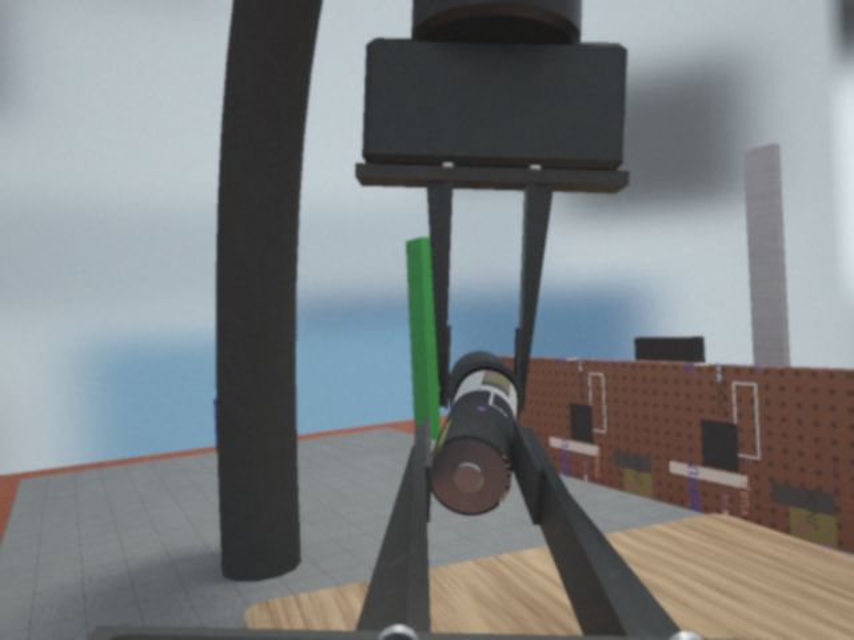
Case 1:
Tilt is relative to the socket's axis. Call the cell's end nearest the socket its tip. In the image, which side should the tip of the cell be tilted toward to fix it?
Left

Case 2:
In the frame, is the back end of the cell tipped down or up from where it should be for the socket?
down
